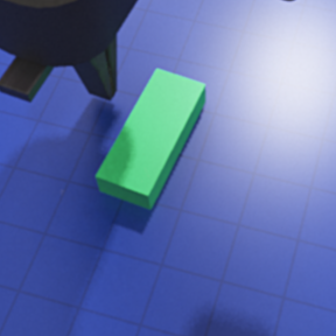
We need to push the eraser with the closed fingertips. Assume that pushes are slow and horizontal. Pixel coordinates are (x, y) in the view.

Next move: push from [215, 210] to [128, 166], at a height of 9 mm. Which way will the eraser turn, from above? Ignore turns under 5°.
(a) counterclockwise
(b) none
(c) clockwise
c
